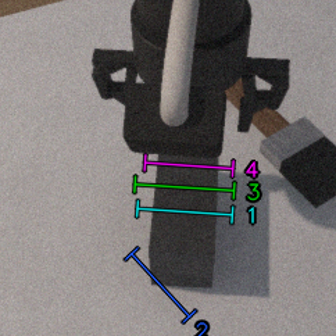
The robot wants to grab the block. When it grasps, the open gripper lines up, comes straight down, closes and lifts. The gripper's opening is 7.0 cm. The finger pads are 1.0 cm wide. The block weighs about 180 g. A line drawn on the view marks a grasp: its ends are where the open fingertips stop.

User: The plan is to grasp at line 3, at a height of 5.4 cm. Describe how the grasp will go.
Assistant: The fingers miss it, and close on air.
